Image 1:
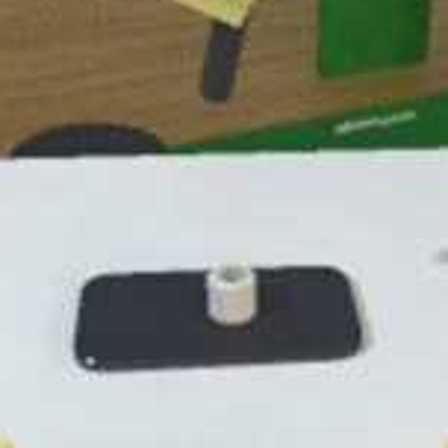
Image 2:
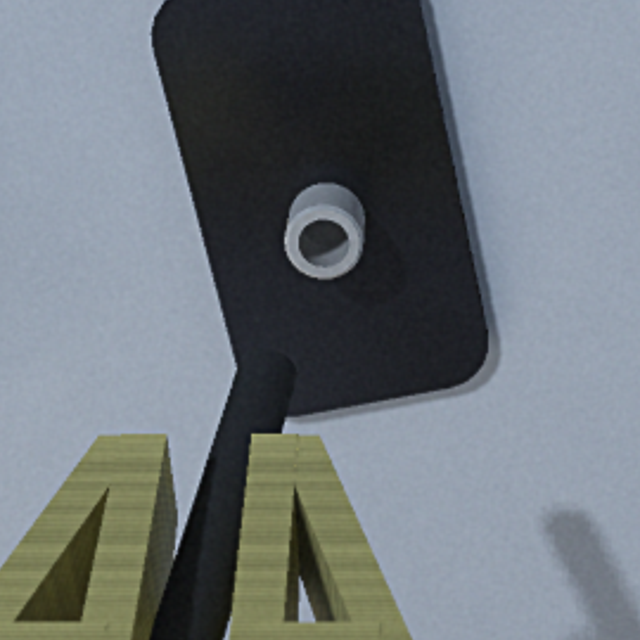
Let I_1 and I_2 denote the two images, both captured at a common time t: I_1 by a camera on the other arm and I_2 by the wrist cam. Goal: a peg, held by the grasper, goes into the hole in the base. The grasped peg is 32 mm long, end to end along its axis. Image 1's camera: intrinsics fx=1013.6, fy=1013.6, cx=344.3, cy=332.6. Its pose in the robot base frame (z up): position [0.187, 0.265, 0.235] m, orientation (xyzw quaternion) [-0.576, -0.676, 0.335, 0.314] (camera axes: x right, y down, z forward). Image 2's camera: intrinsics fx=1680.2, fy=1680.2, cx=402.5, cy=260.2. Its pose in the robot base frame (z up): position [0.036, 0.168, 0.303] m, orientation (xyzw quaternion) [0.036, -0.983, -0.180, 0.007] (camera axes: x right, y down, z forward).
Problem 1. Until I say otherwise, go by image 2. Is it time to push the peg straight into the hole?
Not yet. Tilt the peg's back end 5 deg to the right and 15 deg nearer to the camera, pivoting on its tip. Move the peg 3.3 mm to the right and 0.6 mm further from the camera. Then guide it straight in.
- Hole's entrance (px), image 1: (231, 274)
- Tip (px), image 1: (214, 93)
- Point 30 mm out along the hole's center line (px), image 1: (226, 113)
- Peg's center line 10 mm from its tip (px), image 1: (227, 35)
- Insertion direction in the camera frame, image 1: [-0.04, 0.81, 0.58]
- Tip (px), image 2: (267, 372)
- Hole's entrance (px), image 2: (323, 243)
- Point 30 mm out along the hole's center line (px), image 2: (308, 363)
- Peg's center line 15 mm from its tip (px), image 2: (230, 493)
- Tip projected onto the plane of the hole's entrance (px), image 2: (292, 232)
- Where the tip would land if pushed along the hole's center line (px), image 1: (221, 283)
